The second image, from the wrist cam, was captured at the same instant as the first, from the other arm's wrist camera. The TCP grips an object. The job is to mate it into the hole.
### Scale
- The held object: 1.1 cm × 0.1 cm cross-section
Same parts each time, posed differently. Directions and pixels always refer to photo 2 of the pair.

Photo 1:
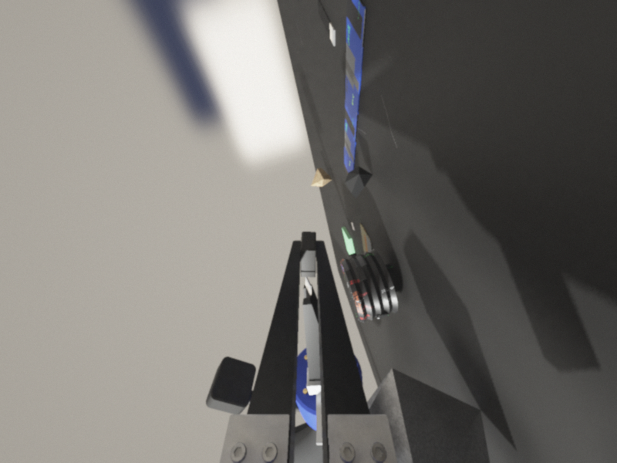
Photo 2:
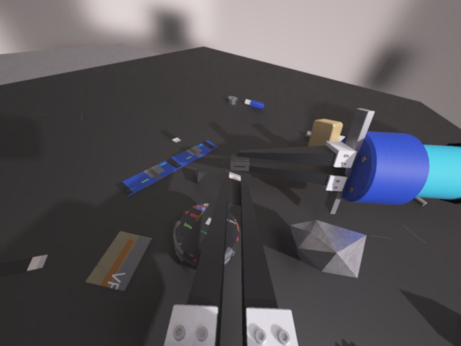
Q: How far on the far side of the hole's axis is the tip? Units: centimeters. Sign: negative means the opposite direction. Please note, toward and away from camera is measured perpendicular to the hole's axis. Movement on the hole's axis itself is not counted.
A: -0.02

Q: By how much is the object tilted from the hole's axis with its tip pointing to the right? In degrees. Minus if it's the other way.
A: -2

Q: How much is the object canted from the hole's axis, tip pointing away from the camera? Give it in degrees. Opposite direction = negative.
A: -1

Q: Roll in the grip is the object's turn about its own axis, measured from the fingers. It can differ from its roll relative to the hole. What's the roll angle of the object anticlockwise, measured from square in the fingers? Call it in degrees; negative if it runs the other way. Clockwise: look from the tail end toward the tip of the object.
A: -21

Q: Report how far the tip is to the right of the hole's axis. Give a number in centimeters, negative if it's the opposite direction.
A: -0.40
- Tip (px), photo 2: [234, 174]

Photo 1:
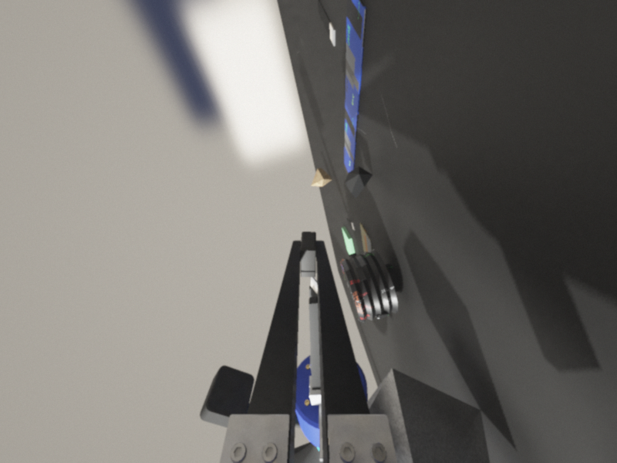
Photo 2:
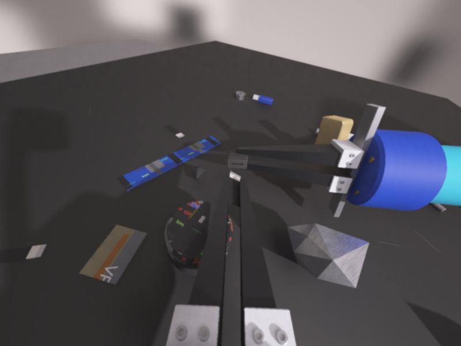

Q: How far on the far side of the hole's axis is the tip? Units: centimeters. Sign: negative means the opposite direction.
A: 0.46

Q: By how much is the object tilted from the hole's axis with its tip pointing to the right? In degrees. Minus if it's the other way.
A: -4

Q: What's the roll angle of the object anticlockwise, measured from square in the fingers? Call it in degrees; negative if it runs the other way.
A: -29
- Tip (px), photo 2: [235, 174]

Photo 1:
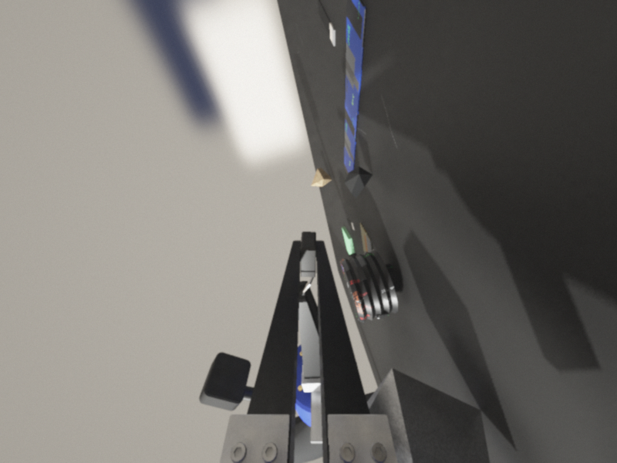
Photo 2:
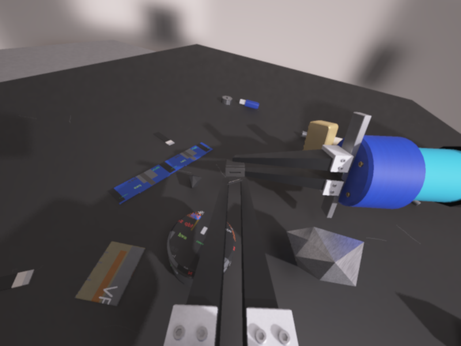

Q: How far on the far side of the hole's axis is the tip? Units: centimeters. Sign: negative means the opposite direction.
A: 0.26

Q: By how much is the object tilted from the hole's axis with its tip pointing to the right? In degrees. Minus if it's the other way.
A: 0

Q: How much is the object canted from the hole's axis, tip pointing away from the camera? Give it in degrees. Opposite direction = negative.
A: 30

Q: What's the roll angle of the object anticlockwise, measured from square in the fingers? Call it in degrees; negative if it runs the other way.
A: 18

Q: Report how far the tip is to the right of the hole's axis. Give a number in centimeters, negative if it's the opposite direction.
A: 0.01
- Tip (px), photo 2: [234, 181]

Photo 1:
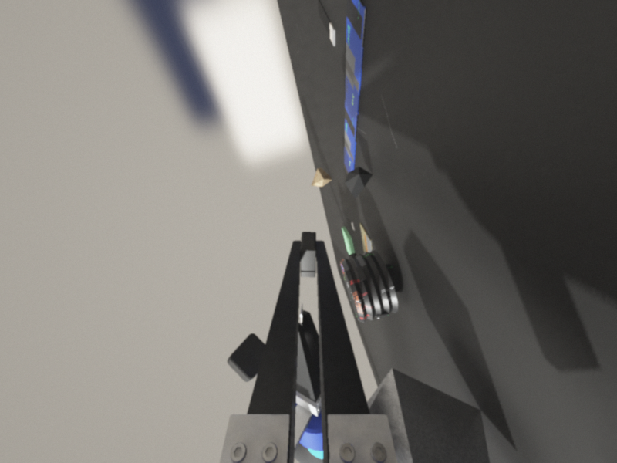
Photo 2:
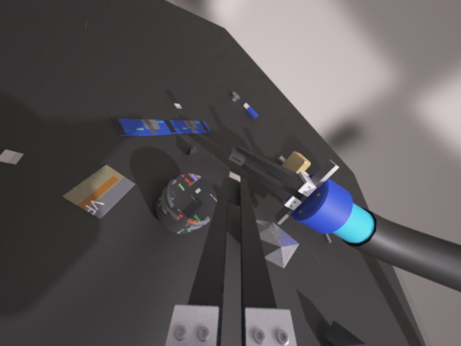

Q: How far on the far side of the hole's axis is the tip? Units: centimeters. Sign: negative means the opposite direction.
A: -0.75

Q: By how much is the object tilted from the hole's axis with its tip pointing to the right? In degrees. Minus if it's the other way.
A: 0

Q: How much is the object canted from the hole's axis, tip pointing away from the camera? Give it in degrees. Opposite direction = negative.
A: 0

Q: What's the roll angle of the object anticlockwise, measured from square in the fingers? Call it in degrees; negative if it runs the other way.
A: -28

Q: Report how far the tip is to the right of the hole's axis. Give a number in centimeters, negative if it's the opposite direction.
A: -0.13
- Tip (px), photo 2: [234, 174]

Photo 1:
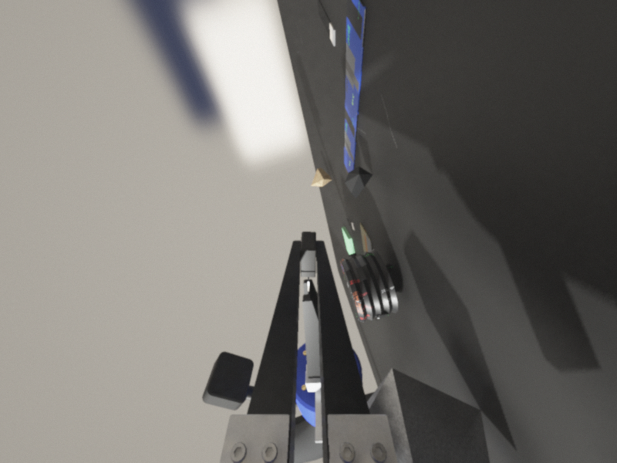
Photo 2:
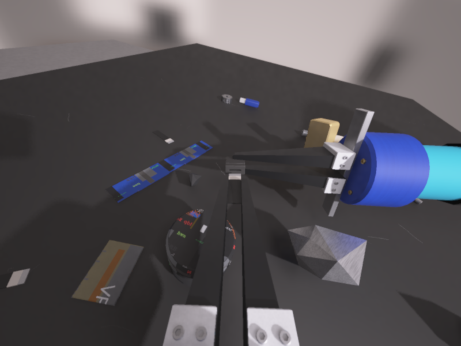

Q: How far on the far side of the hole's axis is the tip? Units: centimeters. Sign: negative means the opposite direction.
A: 0.00

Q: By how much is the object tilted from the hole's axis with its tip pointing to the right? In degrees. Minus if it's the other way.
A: 0

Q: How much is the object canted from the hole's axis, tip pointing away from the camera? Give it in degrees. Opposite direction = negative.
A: 0

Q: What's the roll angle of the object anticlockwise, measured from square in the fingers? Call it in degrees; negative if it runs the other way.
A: 0

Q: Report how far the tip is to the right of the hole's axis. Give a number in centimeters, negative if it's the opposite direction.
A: 0.00
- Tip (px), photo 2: [234, 174]
